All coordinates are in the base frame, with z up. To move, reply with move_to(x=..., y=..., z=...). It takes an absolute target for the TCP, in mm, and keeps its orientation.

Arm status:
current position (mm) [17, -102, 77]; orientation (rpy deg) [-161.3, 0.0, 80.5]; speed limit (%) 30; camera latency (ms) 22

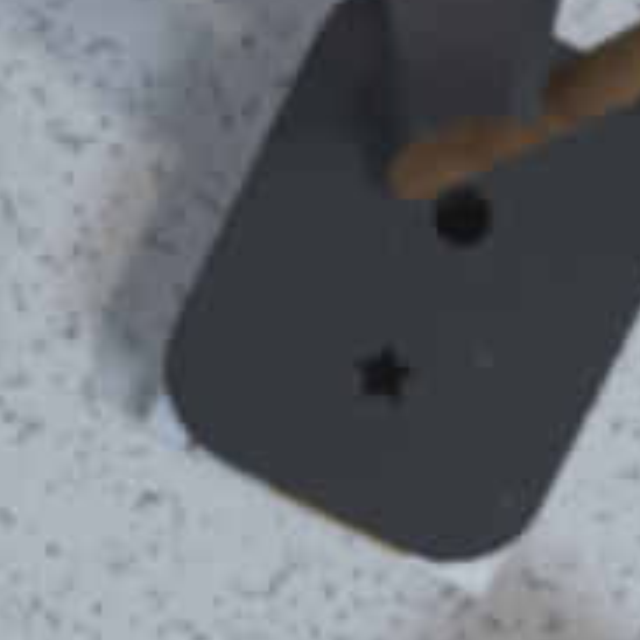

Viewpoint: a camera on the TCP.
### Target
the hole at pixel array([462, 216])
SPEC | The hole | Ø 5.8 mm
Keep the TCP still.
move_to(x=17, y=-102, z=77)
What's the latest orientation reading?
[-161.3, 0.0, 80.5]
